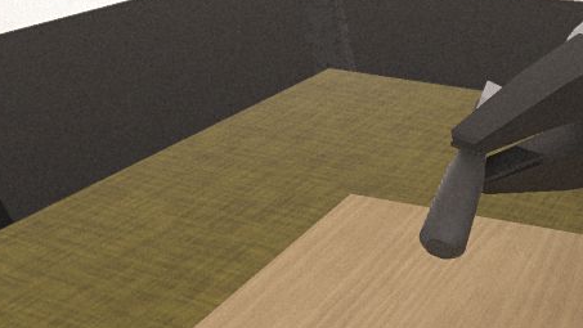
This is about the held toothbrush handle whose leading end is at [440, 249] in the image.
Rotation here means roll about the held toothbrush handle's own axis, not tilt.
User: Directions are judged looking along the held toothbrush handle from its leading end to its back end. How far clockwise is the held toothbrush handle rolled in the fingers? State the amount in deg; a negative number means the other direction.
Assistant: 26
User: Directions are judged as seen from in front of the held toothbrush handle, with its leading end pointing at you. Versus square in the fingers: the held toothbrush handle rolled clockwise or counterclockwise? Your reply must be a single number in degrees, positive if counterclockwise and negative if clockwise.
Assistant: -26
